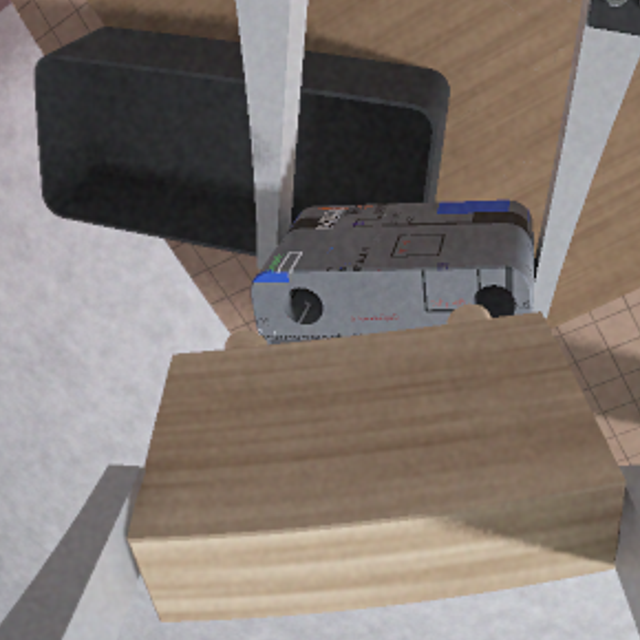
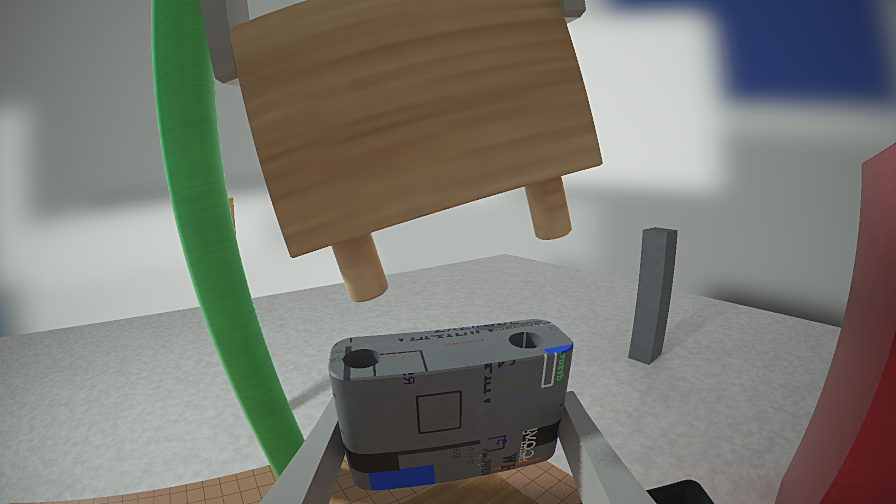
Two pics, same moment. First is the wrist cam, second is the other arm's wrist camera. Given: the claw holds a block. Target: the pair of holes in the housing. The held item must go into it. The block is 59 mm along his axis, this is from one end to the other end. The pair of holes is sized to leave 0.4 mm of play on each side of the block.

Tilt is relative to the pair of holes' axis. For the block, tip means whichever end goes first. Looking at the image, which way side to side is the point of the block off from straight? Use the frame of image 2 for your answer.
Right
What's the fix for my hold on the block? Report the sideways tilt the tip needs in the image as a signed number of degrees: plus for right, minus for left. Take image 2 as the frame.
-15°
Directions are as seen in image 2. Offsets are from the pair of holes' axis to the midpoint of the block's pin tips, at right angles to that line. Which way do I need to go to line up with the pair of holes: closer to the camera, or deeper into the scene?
Deeper into the scene.
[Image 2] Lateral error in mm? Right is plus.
4.4 mm
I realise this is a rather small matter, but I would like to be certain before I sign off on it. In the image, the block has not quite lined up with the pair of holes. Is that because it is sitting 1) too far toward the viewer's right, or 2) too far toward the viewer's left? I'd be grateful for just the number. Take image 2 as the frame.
1
